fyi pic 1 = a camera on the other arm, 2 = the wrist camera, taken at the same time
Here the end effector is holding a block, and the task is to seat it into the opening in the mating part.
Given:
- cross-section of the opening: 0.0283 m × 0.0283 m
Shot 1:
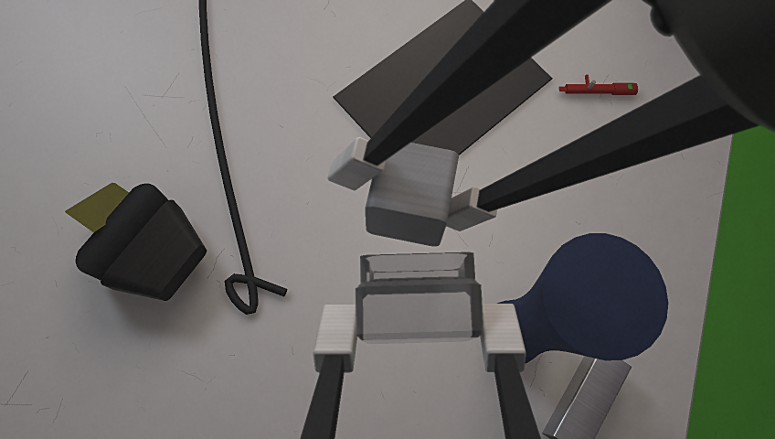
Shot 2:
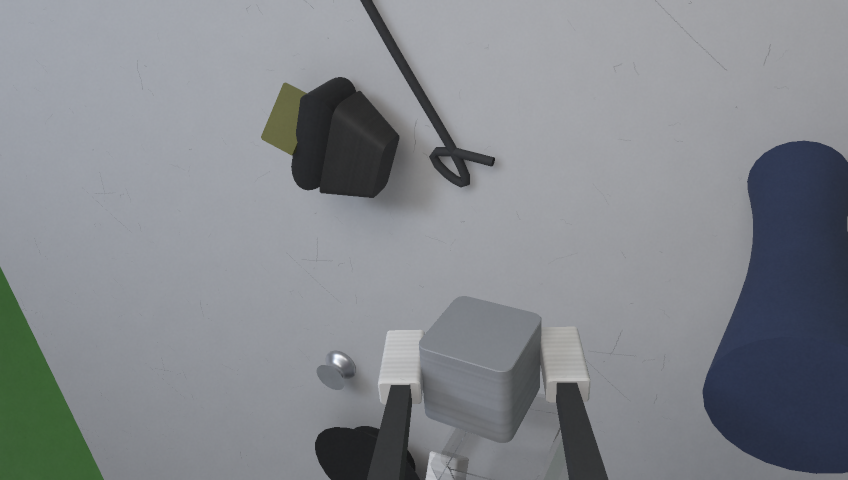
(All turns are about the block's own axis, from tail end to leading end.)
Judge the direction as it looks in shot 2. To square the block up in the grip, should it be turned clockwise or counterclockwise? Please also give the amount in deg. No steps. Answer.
25 degrees counterclockwise

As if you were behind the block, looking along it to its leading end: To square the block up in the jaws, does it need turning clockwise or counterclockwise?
Counterclockwise

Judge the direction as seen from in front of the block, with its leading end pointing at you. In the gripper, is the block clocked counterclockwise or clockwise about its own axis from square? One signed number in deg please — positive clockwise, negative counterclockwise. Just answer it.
-25

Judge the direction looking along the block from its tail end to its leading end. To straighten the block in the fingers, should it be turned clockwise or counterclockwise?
Counterclockwise
